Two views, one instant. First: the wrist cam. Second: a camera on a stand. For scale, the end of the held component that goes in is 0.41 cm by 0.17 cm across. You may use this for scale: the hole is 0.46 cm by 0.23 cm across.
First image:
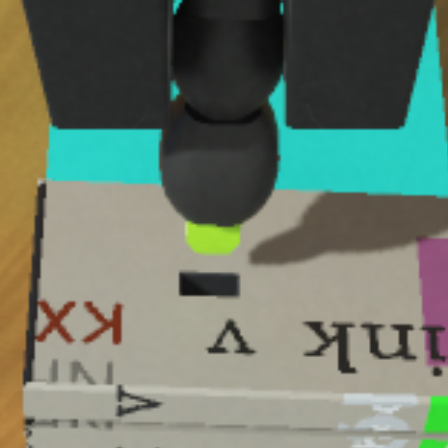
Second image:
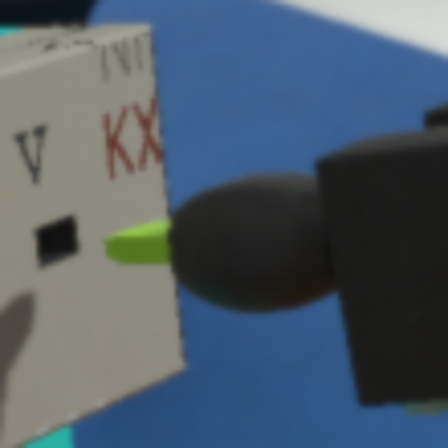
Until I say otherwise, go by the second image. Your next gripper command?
It's lined up and straight, so push it straight in.
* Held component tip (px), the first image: (211, 248)
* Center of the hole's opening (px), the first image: (209, 284)
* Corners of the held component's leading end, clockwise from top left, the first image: (195, 242), (228, 244), (228, 254), (195, 253)
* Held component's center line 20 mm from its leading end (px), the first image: (227, 49)
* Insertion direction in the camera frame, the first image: [-0.06, 0.53, 0.85]
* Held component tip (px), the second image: (115, 243)
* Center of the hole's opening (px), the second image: (57, 241)
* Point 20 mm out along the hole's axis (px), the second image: (358, 239)
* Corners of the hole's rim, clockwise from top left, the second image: (35, 229), (74, 215), (78, 252), (39, 267)
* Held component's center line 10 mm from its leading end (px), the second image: (265, 242)
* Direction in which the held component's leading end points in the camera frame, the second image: [-0.86, 0.02, 0.52]
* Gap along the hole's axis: 4.0 mm
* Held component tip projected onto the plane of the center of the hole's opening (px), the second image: (57, 243)
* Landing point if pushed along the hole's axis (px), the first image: (209, 282)

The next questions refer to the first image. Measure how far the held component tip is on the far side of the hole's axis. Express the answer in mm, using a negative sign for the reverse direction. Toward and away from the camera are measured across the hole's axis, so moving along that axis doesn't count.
0.1

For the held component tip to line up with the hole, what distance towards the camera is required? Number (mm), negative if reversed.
0.1

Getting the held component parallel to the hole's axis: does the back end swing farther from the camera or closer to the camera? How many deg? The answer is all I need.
0°
